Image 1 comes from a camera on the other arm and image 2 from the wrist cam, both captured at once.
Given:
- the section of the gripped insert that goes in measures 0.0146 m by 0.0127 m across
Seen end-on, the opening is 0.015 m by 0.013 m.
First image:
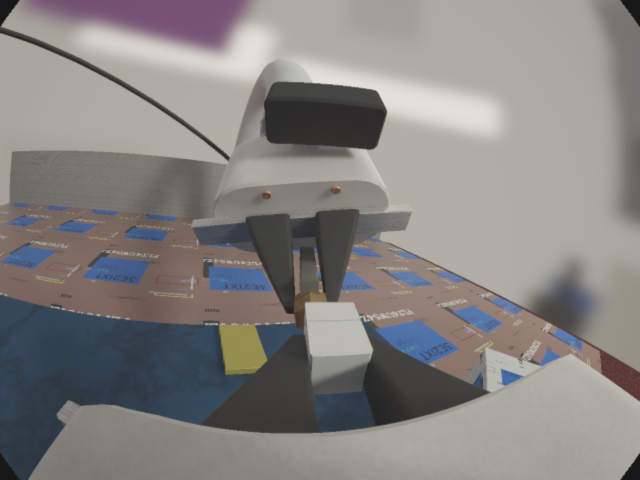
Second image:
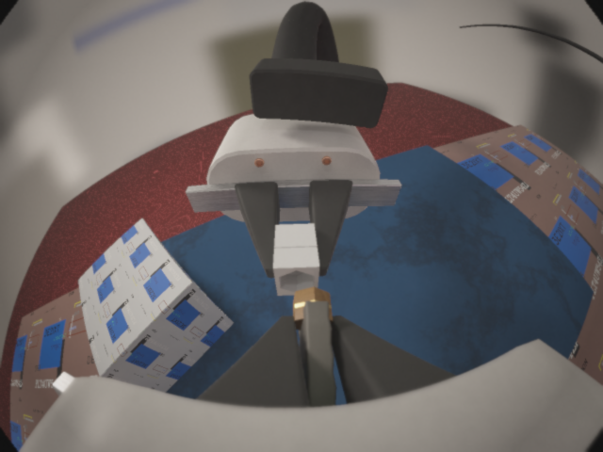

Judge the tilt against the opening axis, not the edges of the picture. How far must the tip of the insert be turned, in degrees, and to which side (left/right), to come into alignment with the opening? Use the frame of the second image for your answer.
2 degrees, left
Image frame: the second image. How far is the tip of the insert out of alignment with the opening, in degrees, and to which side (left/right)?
2 degrees, right
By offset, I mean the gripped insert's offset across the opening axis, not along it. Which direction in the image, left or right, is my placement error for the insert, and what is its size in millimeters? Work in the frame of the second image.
Right, 4.9 mm
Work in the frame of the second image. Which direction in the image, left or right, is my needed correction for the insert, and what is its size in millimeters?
Left, 4.9 mm
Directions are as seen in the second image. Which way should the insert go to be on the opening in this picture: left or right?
left
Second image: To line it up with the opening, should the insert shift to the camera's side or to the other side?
the camera's side
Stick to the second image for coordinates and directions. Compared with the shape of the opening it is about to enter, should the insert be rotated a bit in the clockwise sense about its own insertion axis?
No
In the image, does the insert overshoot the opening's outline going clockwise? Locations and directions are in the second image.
Yes.
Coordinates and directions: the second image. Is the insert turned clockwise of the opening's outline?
Yes.
